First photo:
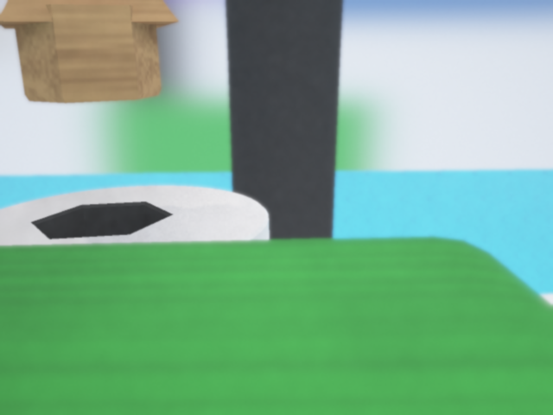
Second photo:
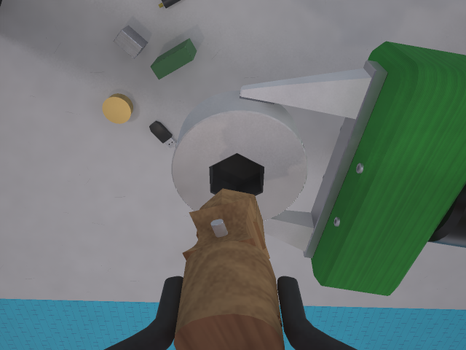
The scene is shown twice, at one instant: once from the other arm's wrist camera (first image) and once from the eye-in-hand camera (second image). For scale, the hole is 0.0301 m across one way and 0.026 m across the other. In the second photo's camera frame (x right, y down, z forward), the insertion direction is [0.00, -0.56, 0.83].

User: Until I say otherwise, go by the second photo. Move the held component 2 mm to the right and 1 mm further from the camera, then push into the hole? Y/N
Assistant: No. Turn the held component 16° clockwise, as seen from its rear end. Then make that move, and push it straight in.
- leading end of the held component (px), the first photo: [96, 98]
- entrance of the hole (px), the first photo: [103, 218]
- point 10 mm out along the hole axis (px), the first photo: [97, 175]
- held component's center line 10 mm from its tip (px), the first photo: [91, 50]
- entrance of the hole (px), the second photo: [236, 180]
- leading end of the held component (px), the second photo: [231, 212]
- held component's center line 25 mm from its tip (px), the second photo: [231, 254]
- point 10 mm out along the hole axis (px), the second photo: [236, 191]
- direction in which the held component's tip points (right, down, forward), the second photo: [0.00, -0.56, 0.83]
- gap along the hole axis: 27 mm
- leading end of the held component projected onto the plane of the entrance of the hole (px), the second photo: [231, 178]
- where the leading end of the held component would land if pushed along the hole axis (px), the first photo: [109, 215]
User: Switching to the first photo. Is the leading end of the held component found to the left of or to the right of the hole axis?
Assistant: right
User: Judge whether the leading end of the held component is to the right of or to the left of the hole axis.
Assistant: right
